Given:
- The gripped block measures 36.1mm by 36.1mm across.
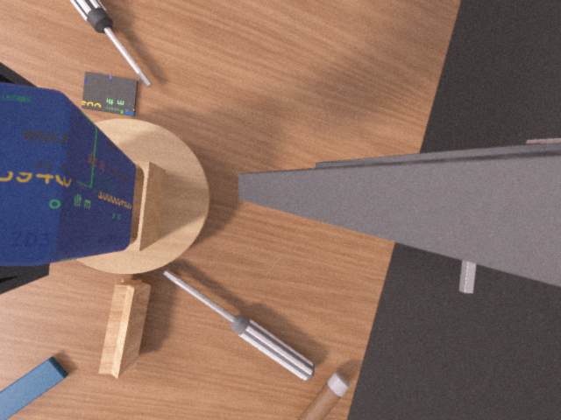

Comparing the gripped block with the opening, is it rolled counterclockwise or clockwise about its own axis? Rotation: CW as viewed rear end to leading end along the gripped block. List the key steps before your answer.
Across its leading end, its midline runs from [76, 248] to [86, 157]
Matched to the opening, that would run from [73, 248] to [89, 158]
So it's rolled about 3° counterclockwise
Answer: counterclockwise
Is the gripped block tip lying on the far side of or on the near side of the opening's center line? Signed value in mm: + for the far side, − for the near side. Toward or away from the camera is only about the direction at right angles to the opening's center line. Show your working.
Leading end at [81, 202], opening at [95, 201]
Gap along the axis ≈ 33.1 mm
Pushed straight in, it lands at [113, 202]
Its miss has a component of 18.3 px to the near side
Scale that way ≈ 2.26 px/mm
Offset = 18.3 / 2.26 = 8.1 mm
Answer: -8.1
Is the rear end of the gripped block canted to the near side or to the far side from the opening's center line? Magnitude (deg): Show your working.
Leading end at [81, 202]
30 mm back along its center line: [36, 190]
If it were straight, that would be at [30, 202]
The difference has a component of 5.8 px to the near side
At about 4.12 px/mm, that's 5.8 / 4.12 = 1.4 mm
Its rear end leans asin(1.4 / 30) = 3° that way, so its leading end points to the far side
Answer: near side, 3°
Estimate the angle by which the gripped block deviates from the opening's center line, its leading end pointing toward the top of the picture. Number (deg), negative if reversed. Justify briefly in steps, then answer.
Leading end at [81, 202]
30 mm back along its center line: [36, 190]
If it were straight, that would be at [30, 202]
The difference has a component of 12.4 px toward the top of the picture
At about 3.6 px/mm, that's 12.4 / 3.6 = 3.4 mm
Its rear end leans asin(3.4 / 30) = 7° that way, so its leading end points toward the bottom of the picture
Answer: -7
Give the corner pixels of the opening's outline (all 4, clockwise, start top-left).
[51, 152], [145, 164], [136, 247], [41, 240]
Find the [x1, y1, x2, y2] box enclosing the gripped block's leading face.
[22, 153, 135, 249]
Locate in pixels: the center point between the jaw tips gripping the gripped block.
[49, 188]
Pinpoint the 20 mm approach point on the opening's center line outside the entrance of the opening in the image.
[74, 201]
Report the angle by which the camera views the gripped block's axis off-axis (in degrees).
21°
